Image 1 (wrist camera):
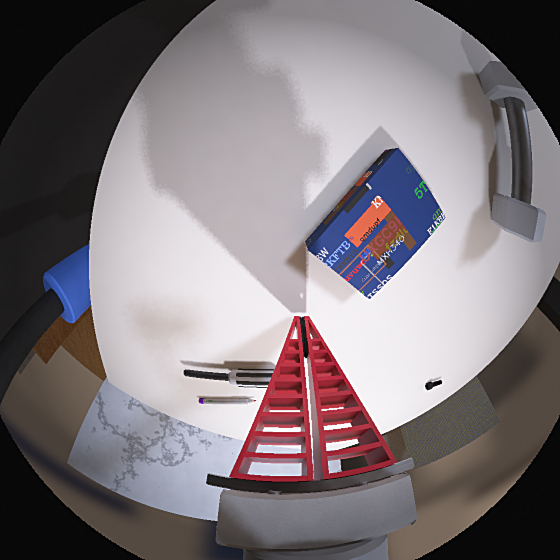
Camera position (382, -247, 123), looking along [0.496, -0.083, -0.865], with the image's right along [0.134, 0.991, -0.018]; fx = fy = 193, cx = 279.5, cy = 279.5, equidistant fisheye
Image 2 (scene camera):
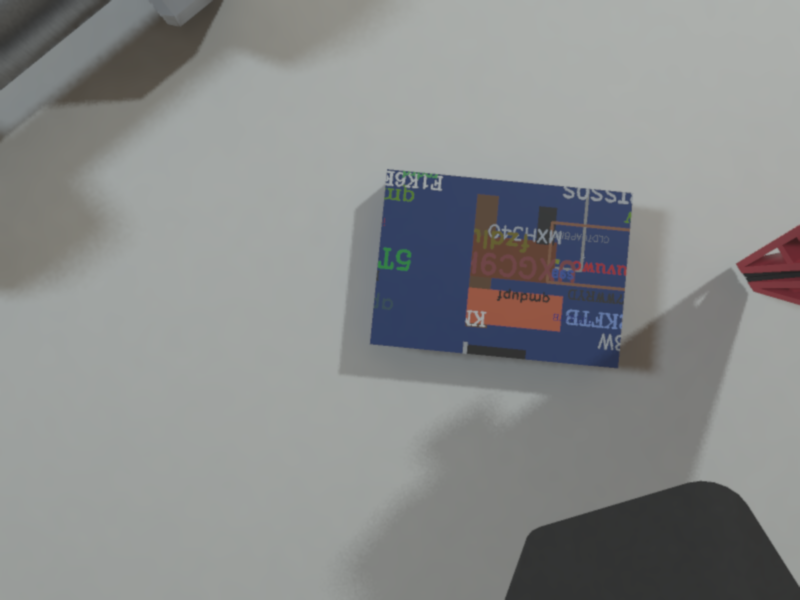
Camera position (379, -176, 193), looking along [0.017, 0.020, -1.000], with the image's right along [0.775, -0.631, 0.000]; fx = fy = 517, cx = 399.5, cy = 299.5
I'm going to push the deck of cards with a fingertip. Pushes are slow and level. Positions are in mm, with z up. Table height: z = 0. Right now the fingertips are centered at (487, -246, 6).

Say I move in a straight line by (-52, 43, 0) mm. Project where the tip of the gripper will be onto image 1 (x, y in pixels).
(357, 254)

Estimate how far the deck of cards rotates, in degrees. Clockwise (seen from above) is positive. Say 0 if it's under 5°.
0

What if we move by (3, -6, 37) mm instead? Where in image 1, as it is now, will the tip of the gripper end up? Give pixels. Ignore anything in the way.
(295, 359)

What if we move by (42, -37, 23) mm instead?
(263, 373)

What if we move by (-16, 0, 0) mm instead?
(300, 303)
